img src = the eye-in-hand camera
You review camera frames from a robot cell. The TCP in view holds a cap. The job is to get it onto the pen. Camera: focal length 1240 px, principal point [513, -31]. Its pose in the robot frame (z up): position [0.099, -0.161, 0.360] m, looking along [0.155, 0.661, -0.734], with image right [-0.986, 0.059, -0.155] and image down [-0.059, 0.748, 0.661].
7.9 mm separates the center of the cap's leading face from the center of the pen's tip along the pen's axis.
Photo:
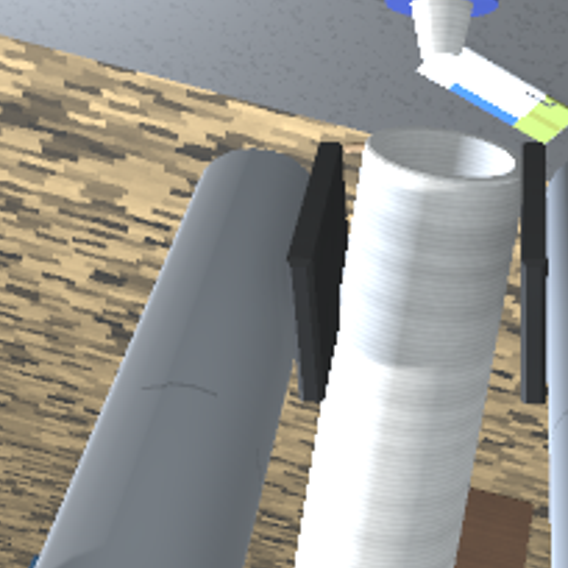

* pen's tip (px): [441, 58]
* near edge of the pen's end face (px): [441, 54]
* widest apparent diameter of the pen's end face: 38 px
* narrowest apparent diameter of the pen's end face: 9 px
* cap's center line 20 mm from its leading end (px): [414, 340]
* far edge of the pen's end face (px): [441, 62]
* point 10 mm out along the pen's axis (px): [439, 163]
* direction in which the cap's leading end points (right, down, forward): [0.18, -0.97, -0.15]
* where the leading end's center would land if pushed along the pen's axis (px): [449, 73]
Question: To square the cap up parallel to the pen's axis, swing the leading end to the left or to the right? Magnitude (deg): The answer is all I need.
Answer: 9° left
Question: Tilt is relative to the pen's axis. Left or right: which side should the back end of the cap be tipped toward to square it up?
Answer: Right
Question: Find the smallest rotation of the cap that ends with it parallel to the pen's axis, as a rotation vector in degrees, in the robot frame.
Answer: [24, -10, 9]
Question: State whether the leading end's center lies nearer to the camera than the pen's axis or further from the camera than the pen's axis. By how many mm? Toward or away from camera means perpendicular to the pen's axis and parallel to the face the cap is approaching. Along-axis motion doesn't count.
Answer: 6.5 mm further
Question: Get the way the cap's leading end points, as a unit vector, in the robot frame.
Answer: [-0.14, -0.82, -0.56]
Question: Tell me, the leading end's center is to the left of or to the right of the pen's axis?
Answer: right
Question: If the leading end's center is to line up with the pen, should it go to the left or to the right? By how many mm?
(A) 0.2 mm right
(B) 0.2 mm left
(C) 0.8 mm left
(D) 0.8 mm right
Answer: C
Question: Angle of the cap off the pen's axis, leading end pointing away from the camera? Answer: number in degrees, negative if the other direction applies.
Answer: -26
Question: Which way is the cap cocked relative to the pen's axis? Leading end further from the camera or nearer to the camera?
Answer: nearer
